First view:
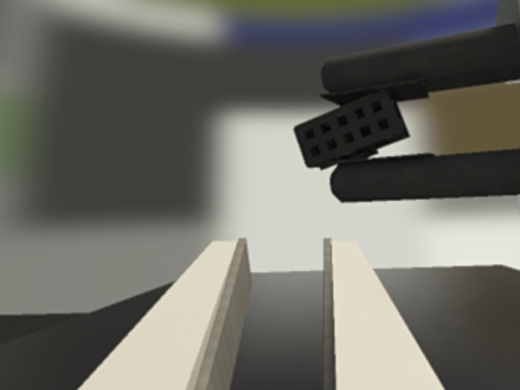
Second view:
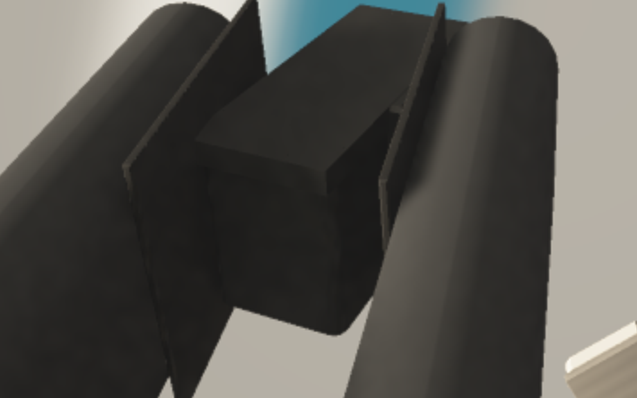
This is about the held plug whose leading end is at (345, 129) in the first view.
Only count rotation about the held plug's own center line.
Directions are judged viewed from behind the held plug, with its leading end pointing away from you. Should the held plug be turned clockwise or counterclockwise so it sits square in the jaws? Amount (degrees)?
counterclockwise, 16 degrees

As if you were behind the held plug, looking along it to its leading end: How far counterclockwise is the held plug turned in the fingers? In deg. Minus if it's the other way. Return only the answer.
-16

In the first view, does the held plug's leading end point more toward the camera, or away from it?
toward
